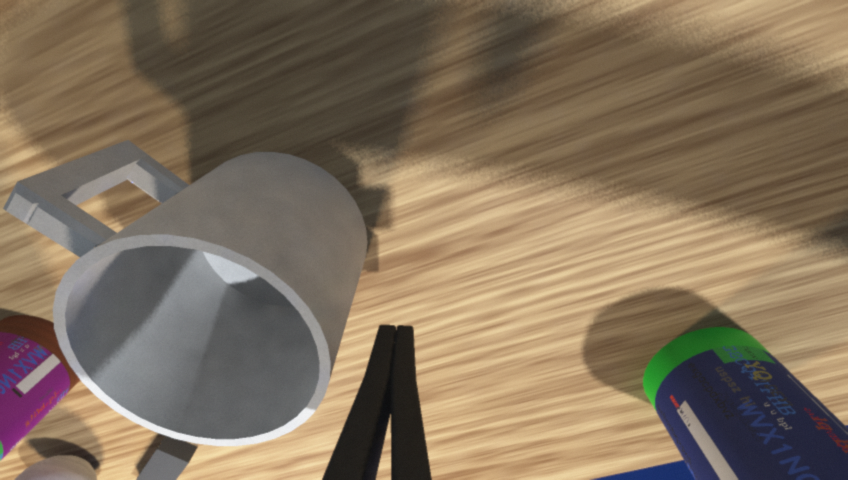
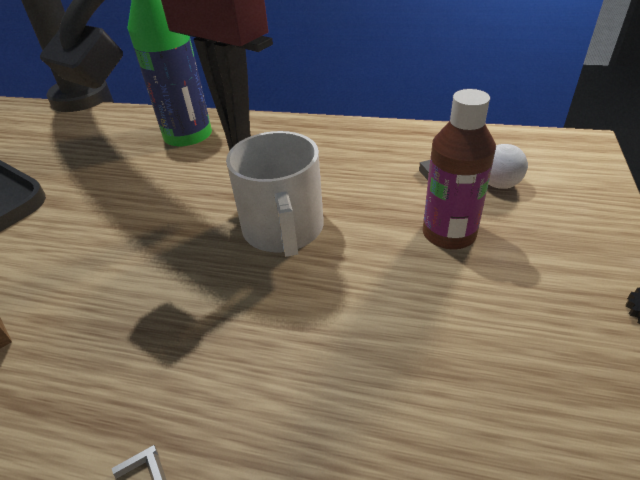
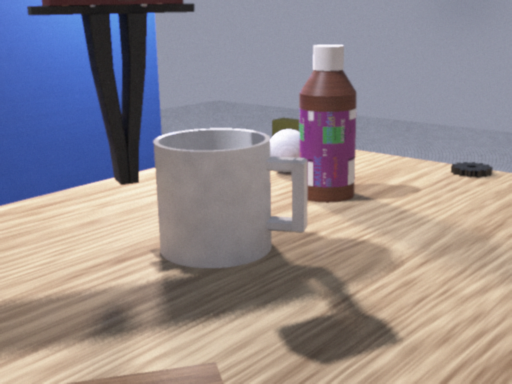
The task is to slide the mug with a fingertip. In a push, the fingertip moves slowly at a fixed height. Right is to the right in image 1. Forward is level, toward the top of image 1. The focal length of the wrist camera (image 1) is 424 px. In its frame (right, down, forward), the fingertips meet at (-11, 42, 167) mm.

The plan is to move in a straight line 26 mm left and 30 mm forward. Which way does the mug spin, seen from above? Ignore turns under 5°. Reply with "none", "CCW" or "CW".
CCW

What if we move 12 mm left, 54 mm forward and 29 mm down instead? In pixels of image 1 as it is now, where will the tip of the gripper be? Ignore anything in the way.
(369, 191)

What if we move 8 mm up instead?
(394, 361)
